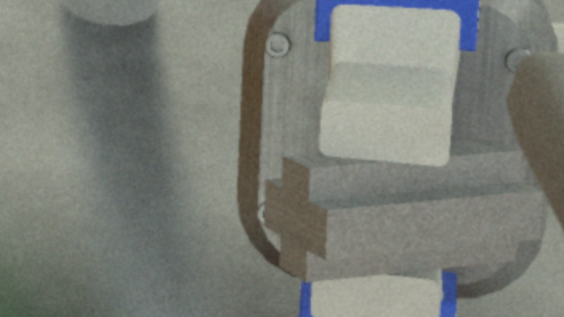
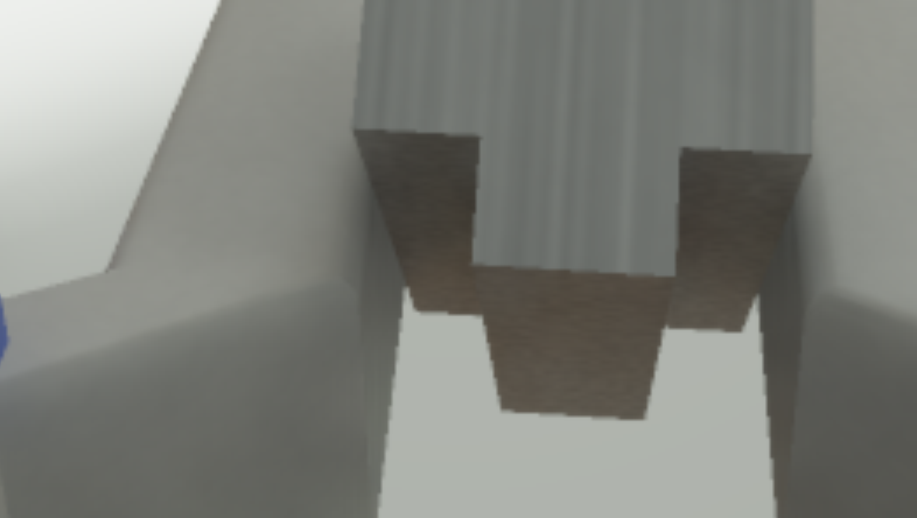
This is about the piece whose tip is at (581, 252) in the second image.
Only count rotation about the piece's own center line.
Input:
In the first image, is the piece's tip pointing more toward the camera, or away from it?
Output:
toward

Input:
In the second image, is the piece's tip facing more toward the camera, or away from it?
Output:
away

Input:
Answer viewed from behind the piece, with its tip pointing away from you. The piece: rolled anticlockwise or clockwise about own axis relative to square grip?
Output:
clockwise
